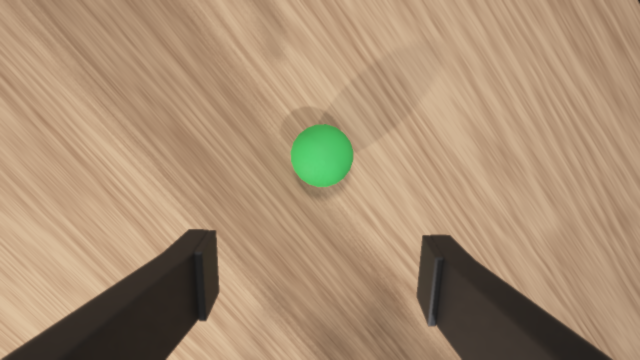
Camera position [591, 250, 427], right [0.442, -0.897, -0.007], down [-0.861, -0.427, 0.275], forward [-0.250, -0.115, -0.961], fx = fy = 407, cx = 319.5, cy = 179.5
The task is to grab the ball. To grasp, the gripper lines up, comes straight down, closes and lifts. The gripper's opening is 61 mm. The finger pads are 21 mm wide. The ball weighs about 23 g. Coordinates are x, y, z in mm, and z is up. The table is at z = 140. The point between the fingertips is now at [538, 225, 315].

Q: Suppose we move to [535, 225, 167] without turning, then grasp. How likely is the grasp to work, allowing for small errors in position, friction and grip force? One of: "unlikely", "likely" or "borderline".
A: borderline

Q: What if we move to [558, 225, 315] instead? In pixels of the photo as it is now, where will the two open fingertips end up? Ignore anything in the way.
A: [244, 205] and [453, 210]

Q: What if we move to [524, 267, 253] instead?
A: [154, 184] and [290, 187]

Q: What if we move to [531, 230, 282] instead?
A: [220, 231] and [379, 235]

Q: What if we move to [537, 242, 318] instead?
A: [162, 249] and [370, 254]

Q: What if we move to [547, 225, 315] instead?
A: [228, 238] and [432, 243]

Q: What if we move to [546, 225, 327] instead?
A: [218, 258] and [444, 263]

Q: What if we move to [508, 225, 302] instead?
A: [194, 315] and [366, 319]
